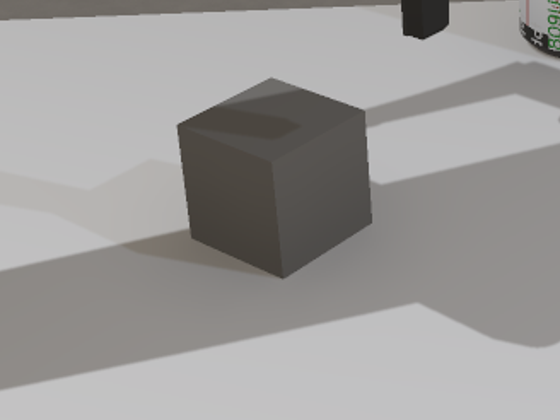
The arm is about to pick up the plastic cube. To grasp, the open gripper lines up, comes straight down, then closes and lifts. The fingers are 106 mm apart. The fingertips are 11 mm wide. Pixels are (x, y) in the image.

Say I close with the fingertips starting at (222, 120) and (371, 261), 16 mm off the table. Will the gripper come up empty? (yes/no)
no
